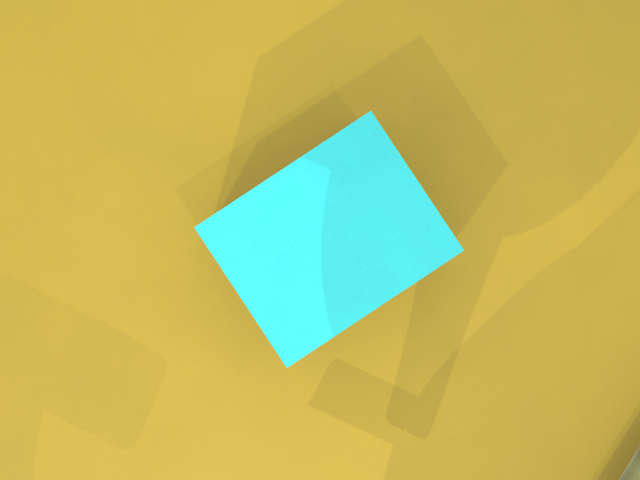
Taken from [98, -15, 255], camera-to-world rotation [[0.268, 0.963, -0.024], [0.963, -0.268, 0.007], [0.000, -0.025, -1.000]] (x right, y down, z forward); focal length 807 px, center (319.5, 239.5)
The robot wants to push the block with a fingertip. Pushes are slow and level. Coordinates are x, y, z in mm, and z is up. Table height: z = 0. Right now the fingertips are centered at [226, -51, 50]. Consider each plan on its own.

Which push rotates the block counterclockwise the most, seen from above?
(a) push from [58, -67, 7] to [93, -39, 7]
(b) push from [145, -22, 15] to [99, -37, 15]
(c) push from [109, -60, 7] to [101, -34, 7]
(a)

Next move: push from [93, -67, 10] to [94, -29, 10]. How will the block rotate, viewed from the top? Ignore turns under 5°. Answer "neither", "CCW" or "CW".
neither
